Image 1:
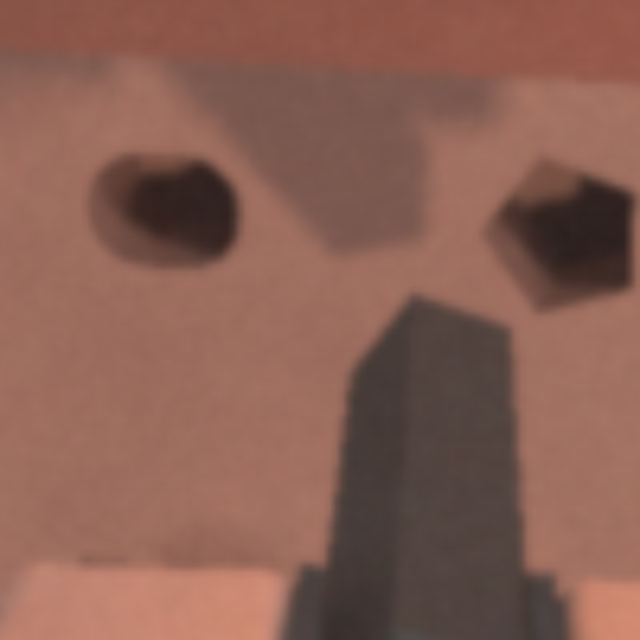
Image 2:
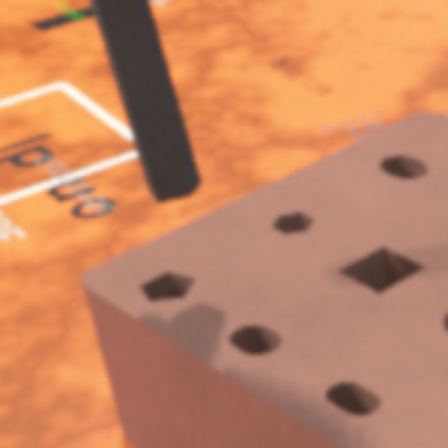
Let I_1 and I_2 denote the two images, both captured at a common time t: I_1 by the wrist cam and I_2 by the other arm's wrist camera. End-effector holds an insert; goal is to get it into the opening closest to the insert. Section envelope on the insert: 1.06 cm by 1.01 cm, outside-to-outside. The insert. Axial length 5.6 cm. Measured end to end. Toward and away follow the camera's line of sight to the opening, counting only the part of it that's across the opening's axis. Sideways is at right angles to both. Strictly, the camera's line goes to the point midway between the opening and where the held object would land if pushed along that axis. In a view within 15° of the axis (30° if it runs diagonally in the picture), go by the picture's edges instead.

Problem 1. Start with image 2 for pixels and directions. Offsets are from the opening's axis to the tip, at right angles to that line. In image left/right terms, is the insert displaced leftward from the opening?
No
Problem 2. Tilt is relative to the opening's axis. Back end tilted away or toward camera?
away
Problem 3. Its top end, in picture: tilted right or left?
left
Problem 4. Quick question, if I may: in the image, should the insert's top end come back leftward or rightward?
It should come back 4° rightward.
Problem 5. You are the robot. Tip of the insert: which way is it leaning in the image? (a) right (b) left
a
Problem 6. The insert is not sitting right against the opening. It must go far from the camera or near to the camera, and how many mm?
Far from the camera, by 2 mm.
